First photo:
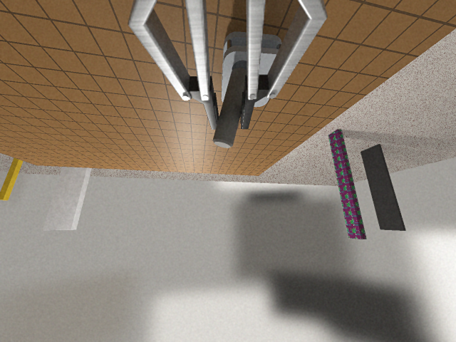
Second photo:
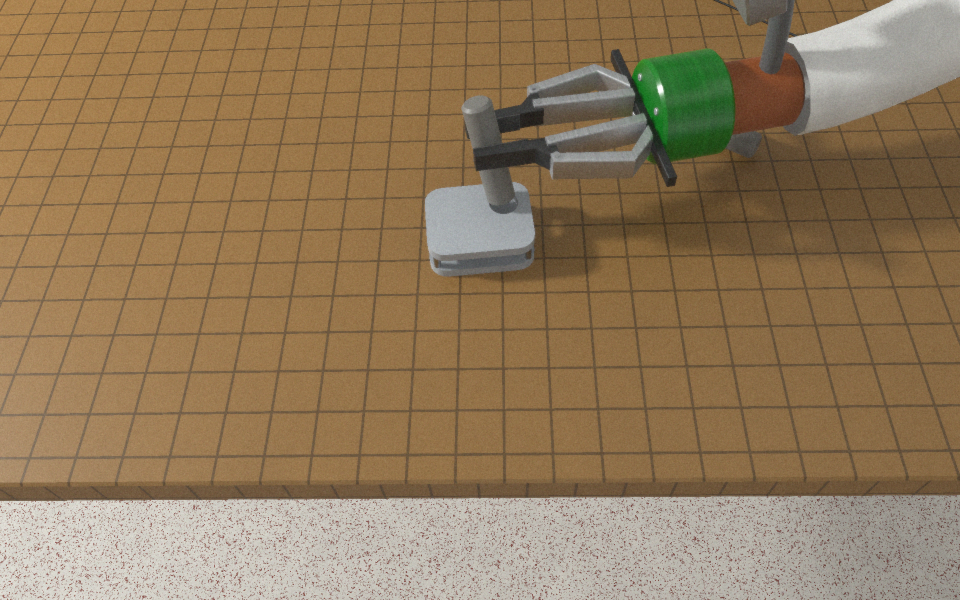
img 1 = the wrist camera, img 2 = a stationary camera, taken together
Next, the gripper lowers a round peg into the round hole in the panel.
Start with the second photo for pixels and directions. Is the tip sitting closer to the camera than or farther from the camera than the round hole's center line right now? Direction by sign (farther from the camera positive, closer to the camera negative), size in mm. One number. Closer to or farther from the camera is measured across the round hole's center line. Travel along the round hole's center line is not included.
0.5
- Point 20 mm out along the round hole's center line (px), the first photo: (242, 85)
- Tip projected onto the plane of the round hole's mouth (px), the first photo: (241, 70)
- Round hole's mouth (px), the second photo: (503, 202)

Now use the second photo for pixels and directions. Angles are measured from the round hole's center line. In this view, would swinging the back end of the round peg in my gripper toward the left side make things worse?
Yes
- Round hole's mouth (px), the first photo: (241, 69)
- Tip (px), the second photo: (501, 198)

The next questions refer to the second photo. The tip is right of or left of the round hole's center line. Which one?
Left

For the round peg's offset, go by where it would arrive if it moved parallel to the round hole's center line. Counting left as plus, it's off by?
1.4 mm
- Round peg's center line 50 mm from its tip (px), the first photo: (229, 118)
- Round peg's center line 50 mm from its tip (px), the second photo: (485, 139)
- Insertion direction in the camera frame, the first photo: [0.00, -0.96, 0.29]
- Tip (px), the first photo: (241, 73)
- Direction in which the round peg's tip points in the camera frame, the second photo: [0.23, 0.70, 0.67]

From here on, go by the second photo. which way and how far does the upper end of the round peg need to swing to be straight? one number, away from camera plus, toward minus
-13°
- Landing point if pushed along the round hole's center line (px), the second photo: (501, 202)
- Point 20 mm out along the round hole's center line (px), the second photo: (503, 184)
